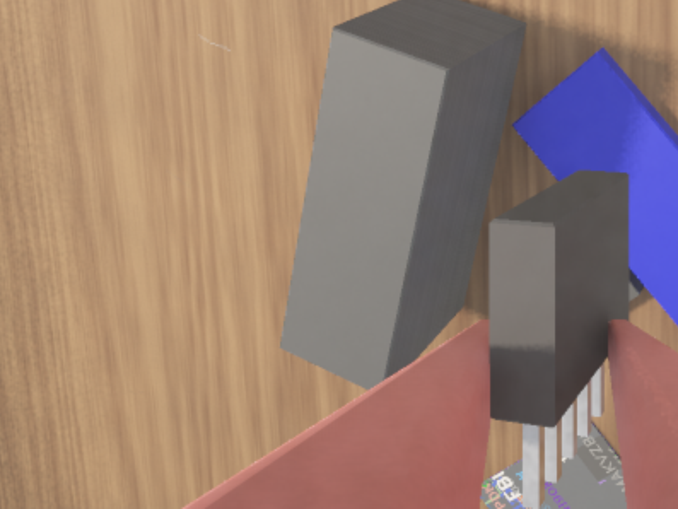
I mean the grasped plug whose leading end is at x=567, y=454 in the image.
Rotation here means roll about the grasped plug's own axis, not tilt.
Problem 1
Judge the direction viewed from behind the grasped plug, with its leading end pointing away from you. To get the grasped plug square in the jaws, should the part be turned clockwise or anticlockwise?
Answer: anticlockwise
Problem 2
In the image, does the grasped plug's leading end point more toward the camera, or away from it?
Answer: away
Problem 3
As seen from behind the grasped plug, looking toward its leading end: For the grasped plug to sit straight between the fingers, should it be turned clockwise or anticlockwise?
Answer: anticlockwise
